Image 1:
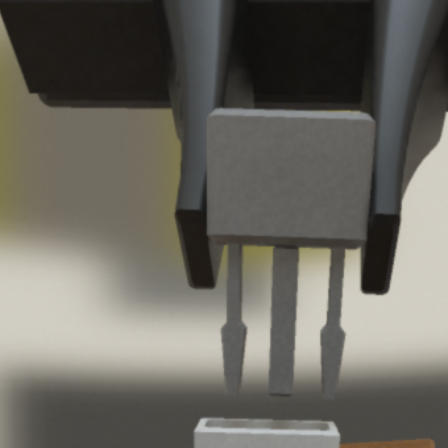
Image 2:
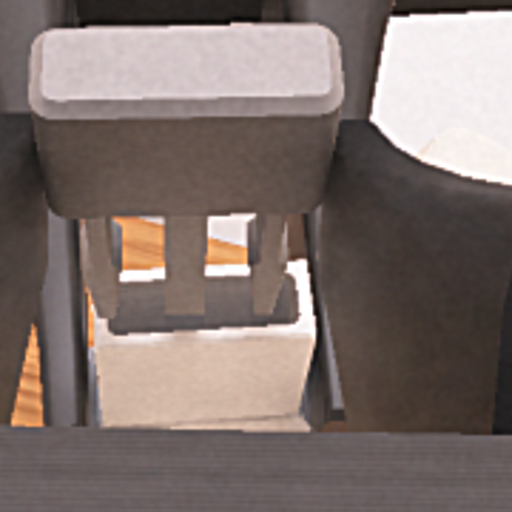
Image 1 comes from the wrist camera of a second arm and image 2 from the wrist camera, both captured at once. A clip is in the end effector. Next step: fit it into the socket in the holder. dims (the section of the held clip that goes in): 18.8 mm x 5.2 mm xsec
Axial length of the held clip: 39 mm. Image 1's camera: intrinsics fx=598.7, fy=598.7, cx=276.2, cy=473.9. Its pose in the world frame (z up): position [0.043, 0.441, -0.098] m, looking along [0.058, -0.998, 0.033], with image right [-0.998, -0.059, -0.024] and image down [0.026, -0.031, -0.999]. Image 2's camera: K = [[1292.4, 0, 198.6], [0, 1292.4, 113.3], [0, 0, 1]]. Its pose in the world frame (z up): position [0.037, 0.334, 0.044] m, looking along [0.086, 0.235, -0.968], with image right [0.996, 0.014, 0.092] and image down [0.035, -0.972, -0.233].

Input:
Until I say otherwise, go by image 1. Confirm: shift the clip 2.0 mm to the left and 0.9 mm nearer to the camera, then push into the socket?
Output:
No. Twist the clip 2° anticlockwise, as seen from its back end. Then make that move, and guide it straight in.
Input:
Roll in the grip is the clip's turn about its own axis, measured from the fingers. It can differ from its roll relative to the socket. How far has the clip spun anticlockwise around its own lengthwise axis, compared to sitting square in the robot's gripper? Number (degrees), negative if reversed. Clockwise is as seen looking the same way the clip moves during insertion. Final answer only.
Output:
3
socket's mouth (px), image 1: (267, 424)
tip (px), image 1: (280, 393)
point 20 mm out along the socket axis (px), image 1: (270, 293)
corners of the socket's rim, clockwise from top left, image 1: (207, 419), (327, 422), (330, 430), (203, 427)
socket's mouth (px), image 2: (202, 303)
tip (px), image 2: (184, 292)
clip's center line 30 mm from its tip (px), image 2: (185, 126)
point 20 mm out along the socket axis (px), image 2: (208, 209)
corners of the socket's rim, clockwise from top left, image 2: (104, 282), (295, 270), (302, 324), (107, 336)
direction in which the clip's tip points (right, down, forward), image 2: [-0.01, 0.55, 0.84]
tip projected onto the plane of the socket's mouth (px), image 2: (183, 312)
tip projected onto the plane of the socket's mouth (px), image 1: (279, 424)
